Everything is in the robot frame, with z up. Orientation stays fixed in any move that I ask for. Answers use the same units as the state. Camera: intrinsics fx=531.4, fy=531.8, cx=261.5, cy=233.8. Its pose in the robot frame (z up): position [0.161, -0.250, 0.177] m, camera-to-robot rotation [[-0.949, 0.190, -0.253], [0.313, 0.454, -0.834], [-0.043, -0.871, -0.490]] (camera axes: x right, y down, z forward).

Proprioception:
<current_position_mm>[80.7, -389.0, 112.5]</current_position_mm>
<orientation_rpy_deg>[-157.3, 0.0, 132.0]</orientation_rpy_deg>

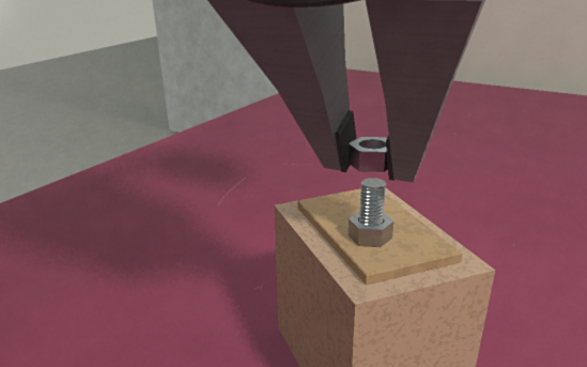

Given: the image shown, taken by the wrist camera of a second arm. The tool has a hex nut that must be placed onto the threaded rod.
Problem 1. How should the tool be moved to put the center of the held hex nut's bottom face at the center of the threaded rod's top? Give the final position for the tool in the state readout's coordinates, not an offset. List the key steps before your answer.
Now at [80.7, -389.0, 112.5]
Move by [-1.2, -0.2, -6.3]
x: 80.7 - 1.2 = 79.5
y: -389.0 - 0.2 = -389.2
z: 112.5 - 6.3 = 106.2
Answer: [79.5, -389.2, 106.2]
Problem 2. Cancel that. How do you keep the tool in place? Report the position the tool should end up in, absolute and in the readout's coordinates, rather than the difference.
[80.7, -389.0, 112.5]
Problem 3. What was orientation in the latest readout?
[-157.3, 0.0, 132.0]
